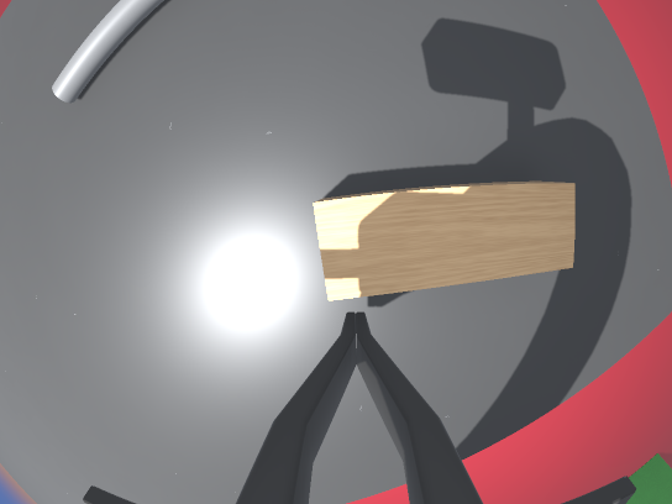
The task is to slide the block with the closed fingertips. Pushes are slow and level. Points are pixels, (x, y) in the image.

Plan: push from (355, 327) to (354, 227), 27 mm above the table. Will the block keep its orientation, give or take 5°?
No

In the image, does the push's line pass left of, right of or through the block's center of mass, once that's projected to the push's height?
Left of it

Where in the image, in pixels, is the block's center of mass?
(452, 230)
